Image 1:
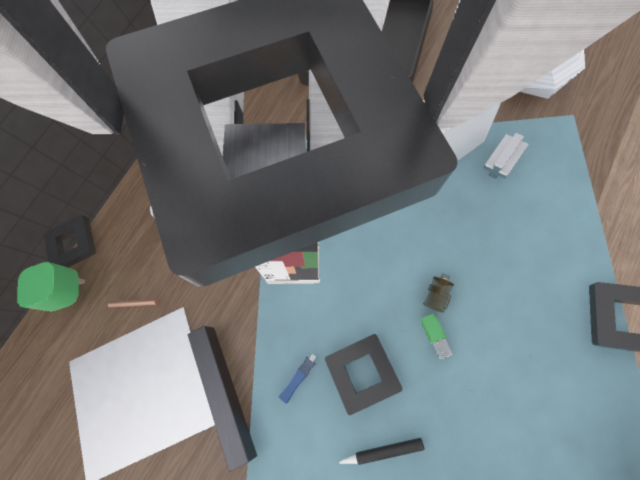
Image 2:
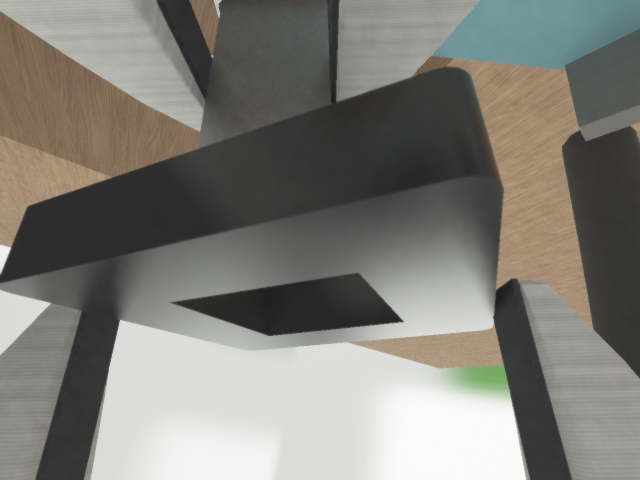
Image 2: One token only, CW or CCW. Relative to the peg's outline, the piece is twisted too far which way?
CCW
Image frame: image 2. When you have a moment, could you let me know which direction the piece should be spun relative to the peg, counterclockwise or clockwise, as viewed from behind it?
Clockwise
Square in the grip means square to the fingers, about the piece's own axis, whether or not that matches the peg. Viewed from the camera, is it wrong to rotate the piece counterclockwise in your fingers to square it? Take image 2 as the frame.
Yes
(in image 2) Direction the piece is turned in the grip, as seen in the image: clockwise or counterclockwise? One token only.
counterclockwise
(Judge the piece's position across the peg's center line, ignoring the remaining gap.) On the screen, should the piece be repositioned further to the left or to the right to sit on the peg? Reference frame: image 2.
It should be repositioned further to the left.
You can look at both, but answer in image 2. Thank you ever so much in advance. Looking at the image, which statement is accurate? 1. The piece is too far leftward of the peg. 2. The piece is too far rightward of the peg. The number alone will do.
2
